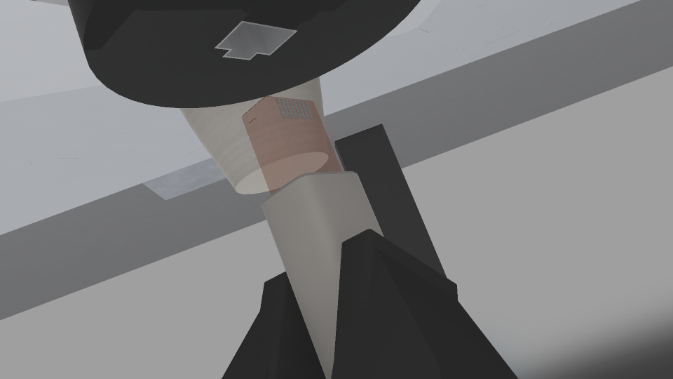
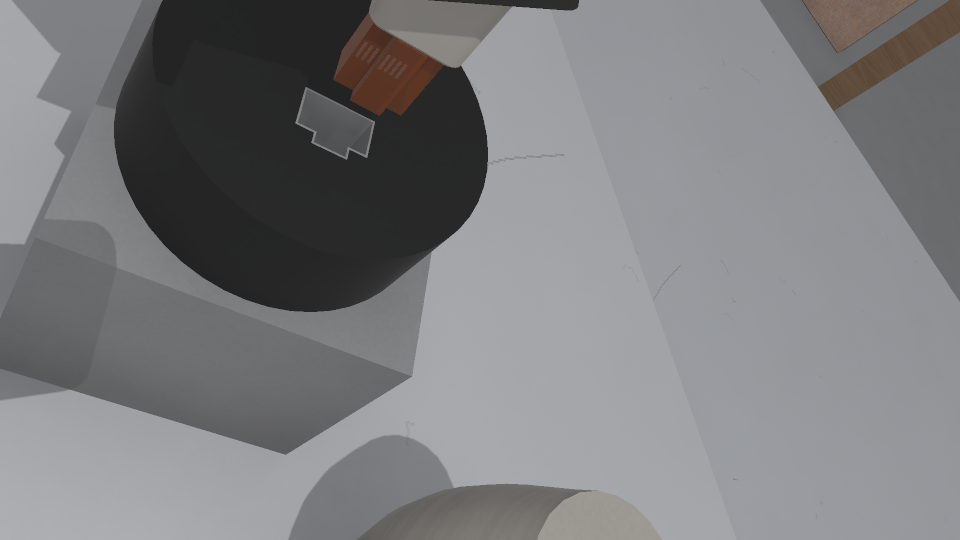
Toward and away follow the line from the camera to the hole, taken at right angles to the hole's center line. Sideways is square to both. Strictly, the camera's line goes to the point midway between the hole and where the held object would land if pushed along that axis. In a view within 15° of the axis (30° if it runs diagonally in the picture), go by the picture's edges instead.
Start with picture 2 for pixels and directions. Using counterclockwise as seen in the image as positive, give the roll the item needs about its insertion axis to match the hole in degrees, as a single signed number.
2
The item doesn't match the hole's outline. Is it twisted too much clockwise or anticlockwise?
clockwise
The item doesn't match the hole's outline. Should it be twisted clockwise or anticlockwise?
anticlockwise
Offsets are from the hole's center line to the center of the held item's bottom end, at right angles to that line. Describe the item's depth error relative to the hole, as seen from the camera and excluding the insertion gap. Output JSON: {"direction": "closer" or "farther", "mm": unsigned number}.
{"direction": "closer", "mm": 1.1}
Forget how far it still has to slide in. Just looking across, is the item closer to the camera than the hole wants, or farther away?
closer
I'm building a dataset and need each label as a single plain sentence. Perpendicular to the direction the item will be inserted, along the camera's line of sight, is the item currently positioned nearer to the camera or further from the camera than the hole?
It is positioned nearer to the camera.
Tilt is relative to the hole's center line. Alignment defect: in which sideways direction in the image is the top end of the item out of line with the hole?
Left
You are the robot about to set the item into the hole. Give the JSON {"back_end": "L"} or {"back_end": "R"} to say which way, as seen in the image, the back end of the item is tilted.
{"back_end": "L"}
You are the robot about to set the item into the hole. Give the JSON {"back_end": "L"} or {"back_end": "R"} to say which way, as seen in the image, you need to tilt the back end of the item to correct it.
{"back_end": "R"}
